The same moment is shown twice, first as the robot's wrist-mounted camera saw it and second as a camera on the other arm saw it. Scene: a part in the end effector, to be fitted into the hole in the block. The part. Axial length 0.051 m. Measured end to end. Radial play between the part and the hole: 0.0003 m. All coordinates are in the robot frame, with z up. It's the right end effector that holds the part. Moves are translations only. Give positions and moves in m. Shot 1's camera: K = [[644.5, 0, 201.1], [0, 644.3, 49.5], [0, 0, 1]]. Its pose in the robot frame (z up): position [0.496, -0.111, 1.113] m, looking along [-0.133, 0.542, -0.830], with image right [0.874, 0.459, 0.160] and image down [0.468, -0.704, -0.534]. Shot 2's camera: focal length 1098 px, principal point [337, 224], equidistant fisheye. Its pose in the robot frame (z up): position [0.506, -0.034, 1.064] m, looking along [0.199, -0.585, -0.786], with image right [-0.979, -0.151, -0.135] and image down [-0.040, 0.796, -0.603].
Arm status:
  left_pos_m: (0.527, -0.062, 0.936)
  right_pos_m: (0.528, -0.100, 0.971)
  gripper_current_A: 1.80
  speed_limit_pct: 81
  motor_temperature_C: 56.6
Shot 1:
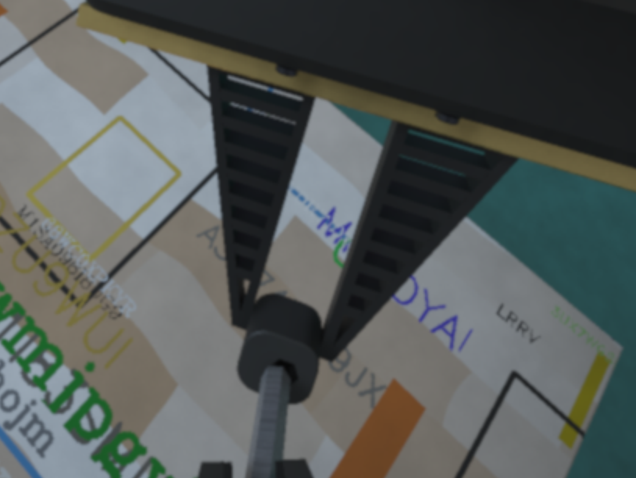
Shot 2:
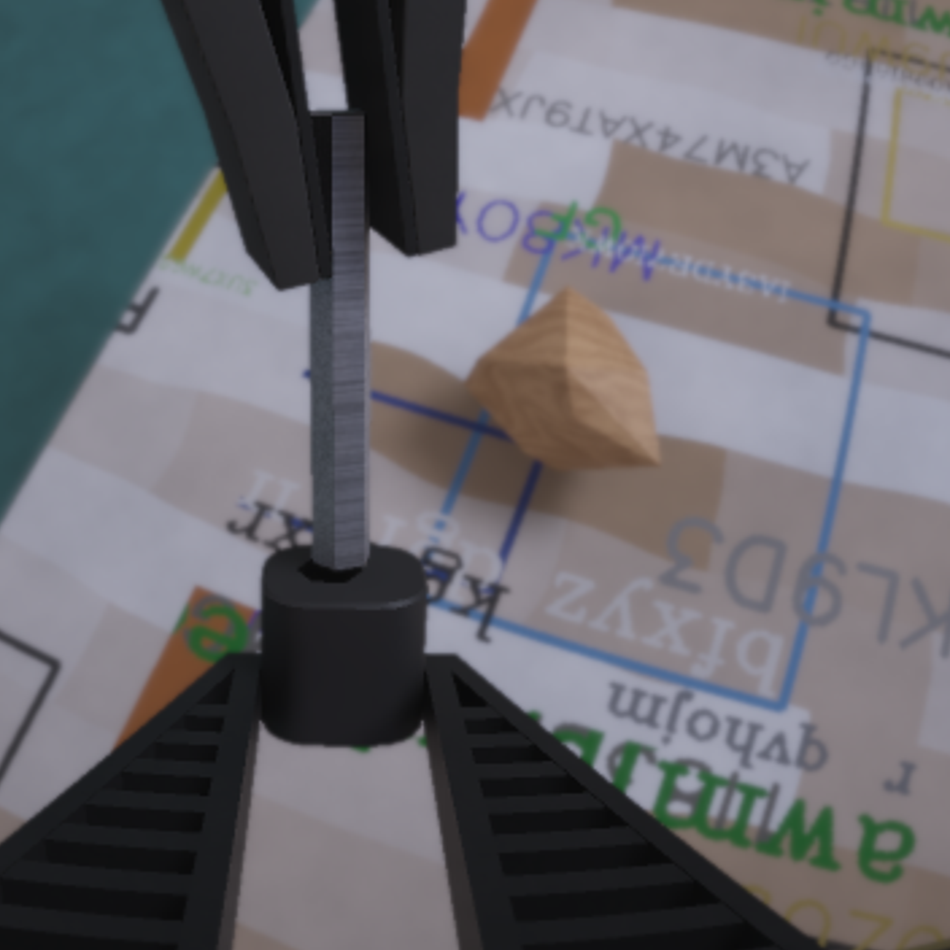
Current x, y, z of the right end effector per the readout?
(0.528, -0.100, 0.971)
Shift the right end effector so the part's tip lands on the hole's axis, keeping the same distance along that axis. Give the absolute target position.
(0.529, -0.099, 0.972)
